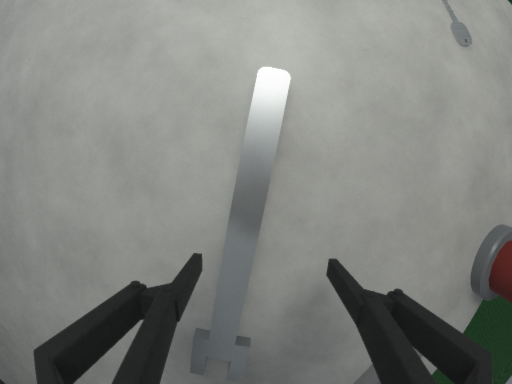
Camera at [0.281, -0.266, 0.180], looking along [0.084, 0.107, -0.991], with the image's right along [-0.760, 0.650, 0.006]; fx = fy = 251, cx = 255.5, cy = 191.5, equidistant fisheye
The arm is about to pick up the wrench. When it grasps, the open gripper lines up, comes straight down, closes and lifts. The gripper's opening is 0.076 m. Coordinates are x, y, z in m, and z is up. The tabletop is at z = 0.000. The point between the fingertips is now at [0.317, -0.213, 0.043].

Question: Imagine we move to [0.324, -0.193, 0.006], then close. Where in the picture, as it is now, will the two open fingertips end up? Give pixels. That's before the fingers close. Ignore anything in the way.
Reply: [224, 266] and [322, 269]

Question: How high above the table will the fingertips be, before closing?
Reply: 0.006 m

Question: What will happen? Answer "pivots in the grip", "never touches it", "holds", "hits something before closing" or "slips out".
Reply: hits something before closing

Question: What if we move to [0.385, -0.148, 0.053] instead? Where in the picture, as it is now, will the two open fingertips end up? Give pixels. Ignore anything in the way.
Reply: [199, 377] and [302, 380]

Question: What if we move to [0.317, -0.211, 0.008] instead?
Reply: [213, 245] and [316, 250]

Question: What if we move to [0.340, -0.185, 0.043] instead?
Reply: [208, 311] and [323, 314]
